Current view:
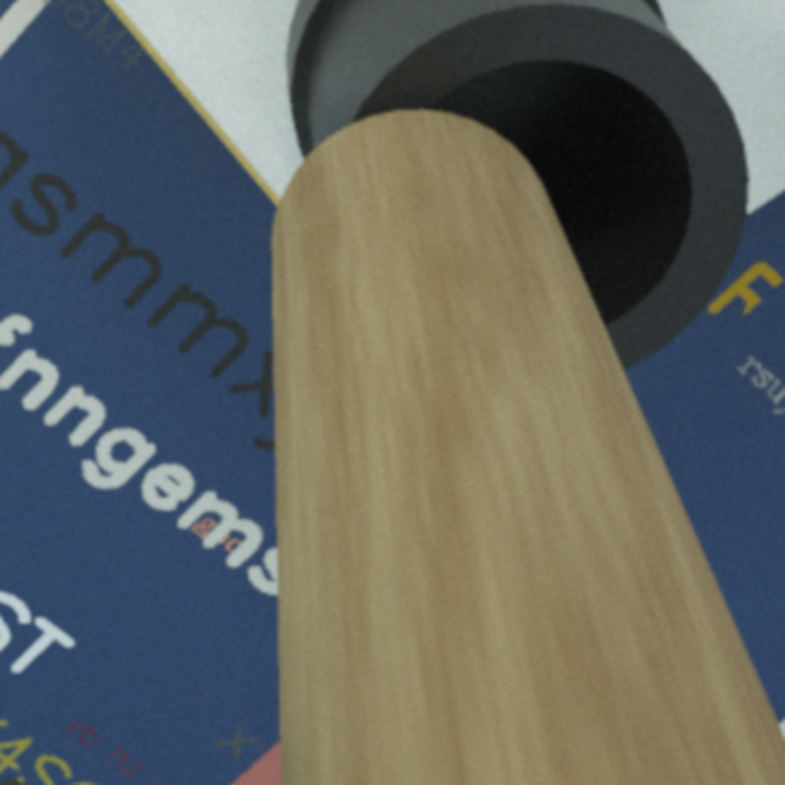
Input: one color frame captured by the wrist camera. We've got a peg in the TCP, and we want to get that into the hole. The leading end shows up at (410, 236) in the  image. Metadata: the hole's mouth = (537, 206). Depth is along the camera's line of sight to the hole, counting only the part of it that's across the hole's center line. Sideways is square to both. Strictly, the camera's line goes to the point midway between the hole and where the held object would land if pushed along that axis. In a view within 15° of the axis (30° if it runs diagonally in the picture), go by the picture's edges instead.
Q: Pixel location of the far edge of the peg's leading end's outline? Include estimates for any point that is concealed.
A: (450, 337)

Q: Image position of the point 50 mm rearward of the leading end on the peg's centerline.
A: (460, 469)

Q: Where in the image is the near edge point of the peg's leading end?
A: (368, 131)

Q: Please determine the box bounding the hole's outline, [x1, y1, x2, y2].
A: [384, 59, 691, 344]

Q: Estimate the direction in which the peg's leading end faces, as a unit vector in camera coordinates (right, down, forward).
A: [0.06, -0.35, 0.94]

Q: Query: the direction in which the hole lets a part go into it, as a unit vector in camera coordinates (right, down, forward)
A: [0.02, -0.36, 0.93]

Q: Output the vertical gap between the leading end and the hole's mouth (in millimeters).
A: 2.9 mm

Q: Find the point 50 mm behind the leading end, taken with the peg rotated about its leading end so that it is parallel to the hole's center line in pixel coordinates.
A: (481, 480)

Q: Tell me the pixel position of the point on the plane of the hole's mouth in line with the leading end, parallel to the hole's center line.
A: (407, 226)

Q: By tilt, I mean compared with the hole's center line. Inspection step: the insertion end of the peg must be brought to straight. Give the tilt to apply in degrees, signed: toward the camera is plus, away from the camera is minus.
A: 2°

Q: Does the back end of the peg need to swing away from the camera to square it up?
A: Yes

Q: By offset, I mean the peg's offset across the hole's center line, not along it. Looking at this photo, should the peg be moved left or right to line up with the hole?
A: It should be moved right.

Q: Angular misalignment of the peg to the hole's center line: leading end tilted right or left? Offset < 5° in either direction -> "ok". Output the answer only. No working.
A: ok

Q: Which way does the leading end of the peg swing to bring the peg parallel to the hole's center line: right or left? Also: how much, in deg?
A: Left, 1°
